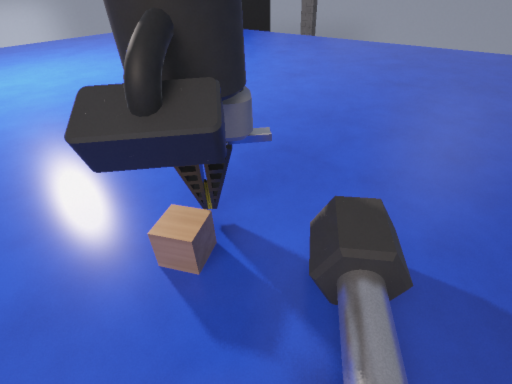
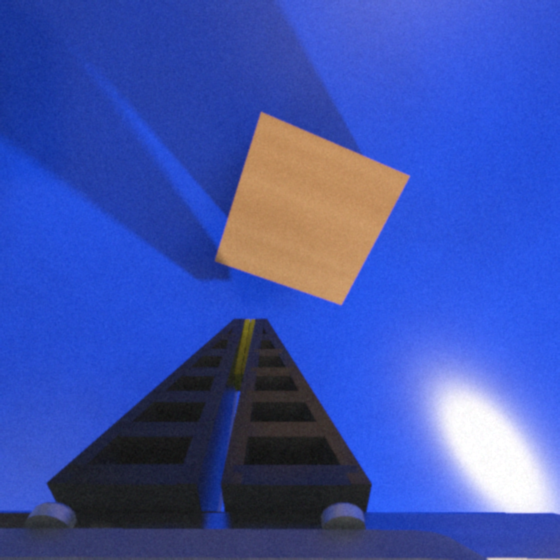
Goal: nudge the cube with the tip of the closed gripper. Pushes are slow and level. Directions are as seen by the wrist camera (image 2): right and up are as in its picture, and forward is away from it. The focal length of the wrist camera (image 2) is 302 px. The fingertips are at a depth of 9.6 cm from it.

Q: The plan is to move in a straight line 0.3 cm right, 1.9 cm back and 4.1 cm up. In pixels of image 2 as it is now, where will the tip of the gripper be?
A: [255, 179]

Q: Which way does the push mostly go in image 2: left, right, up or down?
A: up

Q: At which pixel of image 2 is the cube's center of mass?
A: [302, 206]

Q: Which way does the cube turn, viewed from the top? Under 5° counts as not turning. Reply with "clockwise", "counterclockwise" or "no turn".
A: clockwise

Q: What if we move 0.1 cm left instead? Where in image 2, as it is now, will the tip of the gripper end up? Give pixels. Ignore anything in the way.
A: [248, 326]

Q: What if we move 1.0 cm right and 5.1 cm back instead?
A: [285, 377]
